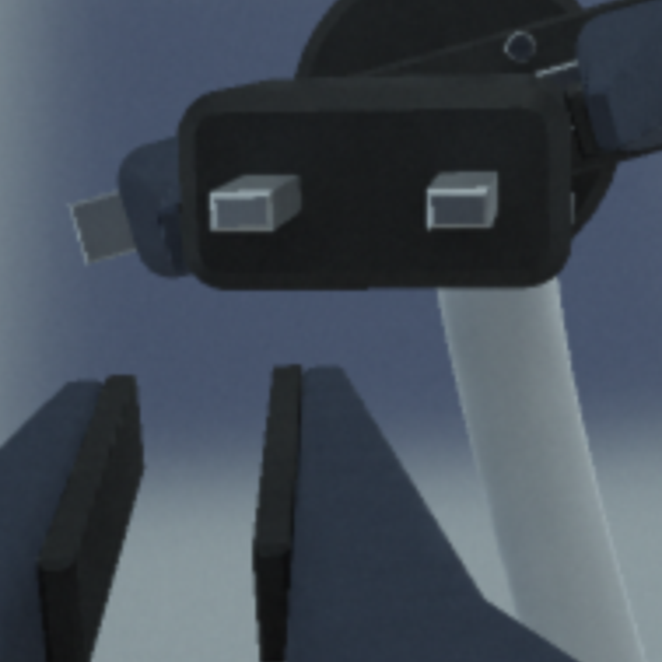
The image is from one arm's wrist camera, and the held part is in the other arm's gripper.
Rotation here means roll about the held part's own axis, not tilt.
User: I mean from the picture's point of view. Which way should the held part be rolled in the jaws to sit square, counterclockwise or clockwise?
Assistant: counterclockwise
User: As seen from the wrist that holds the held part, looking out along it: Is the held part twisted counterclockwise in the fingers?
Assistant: yes
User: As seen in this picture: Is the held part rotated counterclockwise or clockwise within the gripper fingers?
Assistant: clockwise
